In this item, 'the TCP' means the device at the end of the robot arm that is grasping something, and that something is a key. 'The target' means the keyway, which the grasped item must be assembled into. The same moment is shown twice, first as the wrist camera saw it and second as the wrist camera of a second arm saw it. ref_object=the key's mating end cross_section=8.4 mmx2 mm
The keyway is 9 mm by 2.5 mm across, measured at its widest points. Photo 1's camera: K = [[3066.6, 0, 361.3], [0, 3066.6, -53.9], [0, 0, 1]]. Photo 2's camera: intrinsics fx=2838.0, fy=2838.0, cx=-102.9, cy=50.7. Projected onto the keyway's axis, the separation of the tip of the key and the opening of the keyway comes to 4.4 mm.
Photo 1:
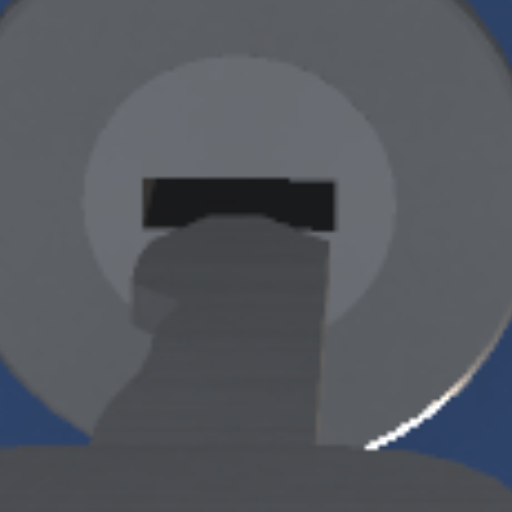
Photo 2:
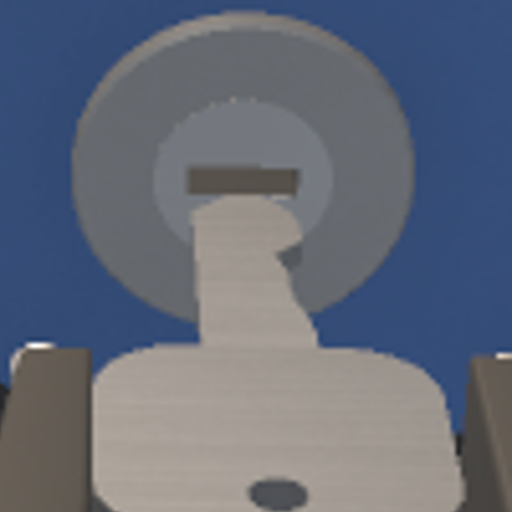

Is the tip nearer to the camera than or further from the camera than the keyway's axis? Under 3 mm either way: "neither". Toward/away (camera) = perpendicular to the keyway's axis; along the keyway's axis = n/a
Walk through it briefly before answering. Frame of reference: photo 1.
Photo 1: tip at (236, 238), keyway at (239, 204)
Photo 2: tip at (243, 206), keyway at (242, 181)
Let g be the gap along the axis, d the offset away from photo 1's camera, and s the offset to the right in photo 1
s ≈ 0.1 mm
In photo 1 it looks 1.5 mm out along the axis: 0.35 g + 0.94 d = 1.5
In photo 2 it looks 2.0 mm out along the axis: 0.44 g - 0.86 d - 0.25 s = 2.0
Solving: g = 4.5 mm, d = -0.1 mm
Final answer: neither

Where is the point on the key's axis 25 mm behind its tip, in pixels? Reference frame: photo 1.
(199, 481)

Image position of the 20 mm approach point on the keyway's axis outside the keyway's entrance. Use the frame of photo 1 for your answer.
(212, 379)

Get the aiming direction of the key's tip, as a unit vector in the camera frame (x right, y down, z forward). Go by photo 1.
[0.02, -0.27, 0.96]

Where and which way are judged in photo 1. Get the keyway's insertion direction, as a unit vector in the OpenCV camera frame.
[0.01, -0.27, 0.96]

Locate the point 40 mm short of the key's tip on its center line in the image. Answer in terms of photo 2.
(273, 476)

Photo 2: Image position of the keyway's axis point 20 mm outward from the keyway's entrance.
(255, 299)

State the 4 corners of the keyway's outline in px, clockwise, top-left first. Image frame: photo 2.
(187, 166), (299, 167), (297, 195), (187, 194)

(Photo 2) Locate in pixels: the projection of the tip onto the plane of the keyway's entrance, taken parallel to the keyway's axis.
(241, 181)

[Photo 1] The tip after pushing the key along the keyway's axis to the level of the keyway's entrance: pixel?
(242, 203)

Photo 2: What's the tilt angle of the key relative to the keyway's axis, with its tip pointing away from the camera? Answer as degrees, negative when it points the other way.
0
